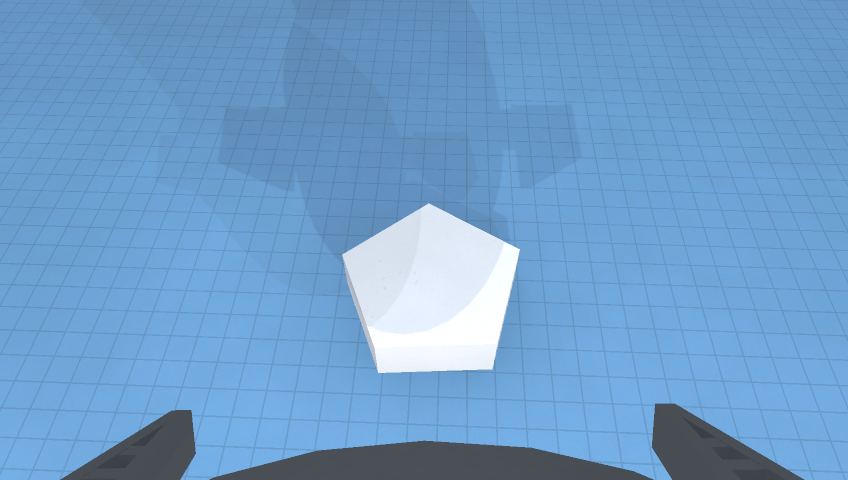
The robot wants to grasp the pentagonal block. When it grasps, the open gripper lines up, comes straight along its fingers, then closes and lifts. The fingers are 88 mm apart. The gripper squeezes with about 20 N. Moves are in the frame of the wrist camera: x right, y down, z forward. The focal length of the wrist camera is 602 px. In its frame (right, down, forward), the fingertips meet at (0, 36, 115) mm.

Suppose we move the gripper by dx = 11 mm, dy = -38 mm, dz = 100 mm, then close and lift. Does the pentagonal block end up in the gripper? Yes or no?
No

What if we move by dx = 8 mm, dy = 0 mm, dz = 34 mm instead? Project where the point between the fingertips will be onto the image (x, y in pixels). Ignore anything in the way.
(455, 386)

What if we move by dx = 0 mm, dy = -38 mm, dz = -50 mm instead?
(423, 219)
